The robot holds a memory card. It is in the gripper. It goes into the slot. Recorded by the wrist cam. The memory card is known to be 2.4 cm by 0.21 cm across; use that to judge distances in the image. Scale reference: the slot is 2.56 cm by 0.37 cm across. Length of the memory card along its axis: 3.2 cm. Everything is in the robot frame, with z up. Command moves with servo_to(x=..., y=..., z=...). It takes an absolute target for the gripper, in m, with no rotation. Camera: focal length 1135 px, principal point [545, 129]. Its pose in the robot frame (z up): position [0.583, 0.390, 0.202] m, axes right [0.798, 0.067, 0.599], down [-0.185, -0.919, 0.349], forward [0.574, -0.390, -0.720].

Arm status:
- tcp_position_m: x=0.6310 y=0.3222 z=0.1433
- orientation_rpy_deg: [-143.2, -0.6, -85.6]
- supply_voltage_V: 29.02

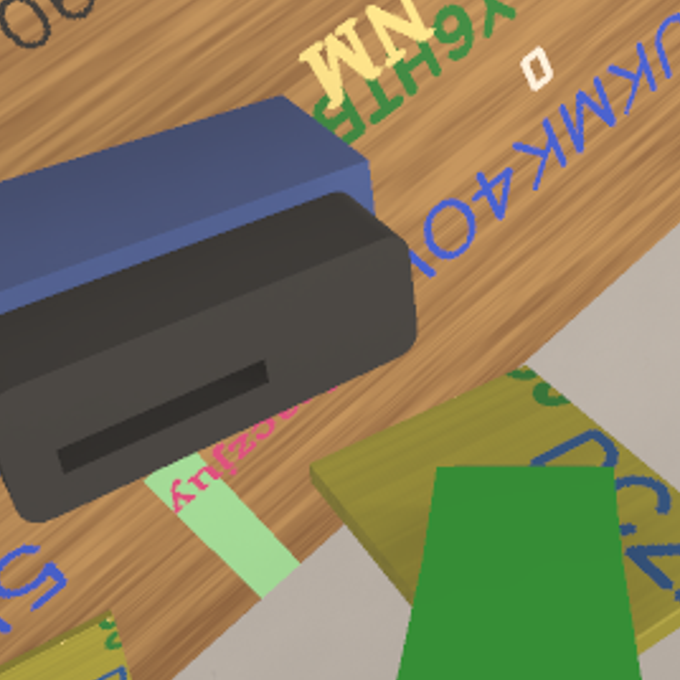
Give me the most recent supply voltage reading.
29.02 V
